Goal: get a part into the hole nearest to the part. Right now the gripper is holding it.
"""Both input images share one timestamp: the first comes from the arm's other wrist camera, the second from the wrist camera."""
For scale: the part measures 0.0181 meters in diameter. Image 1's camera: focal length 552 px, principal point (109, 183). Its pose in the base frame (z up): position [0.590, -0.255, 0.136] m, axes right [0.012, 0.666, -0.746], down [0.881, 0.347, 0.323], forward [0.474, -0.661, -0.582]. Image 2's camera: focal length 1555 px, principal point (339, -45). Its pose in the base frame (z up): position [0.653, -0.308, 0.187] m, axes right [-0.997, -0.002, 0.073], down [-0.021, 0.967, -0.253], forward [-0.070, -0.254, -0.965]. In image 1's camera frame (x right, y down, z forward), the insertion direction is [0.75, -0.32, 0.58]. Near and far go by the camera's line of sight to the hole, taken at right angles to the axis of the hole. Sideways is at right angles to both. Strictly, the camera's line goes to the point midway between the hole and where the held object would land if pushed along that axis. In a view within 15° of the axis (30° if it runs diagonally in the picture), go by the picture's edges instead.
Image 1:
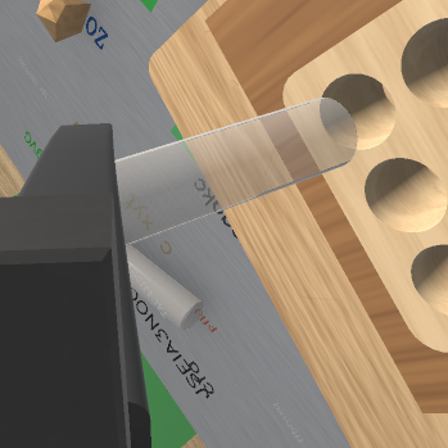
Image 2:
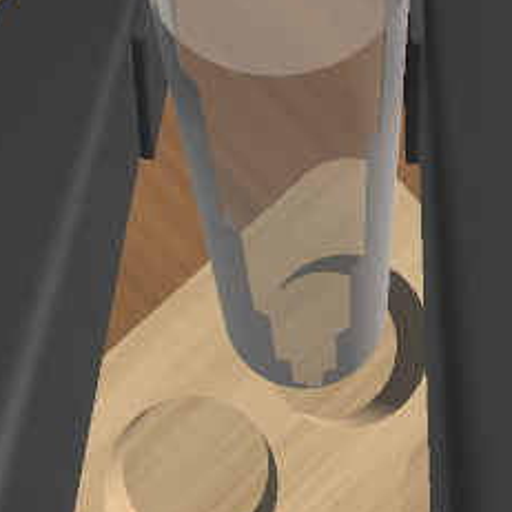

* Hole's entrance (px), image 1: (355, 112)
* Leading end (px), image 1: (330, 131)
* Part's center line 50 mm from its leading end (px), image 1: (159, 189)
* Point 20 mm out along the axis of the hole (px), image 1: (312, 134)
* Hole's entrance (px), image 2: (346, 340)
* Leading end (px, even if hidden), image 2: (305, 309)
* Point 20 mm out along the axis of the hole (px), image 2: (361, 337)
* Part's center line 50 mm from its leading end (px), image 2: (291, 128)
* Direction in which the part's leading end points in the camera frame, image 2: [0.00, 0.50, 0.87]
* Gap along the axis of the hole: 4.4 mm
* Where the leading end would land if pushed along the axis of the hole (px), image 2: (303, 310)
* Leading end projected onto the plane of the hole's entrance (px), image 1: (339, 127)
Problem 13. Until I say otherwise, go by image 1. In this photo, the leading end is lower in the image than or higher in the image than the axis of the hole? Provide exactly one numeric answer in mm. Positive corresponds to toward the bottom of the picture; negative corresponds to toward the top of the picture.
1.5
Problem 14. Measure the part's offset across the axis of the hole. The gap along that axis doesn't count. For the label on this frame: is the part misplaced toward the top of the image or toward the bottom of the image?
Bottom
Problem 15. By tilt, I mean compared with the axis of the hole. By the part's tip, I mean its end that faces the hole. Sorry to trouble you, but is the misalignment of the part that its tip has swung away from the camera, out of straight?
No
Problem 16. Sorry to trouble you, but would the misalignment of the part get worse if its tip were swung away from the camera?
No
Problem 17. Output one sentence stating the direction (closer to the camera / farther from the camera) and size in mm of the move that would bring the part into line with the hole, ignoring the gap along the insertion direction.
Move it 5.7 mm closer to the camera.
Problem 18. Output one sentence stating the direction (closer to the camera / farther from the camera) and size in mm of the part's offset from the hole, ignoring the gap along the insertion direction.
The part is 5.7 mm farther from the camera.
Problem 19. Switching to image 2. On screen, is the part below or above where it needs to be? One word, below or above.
above
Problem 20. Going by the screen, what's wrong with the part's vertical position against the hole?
It's high
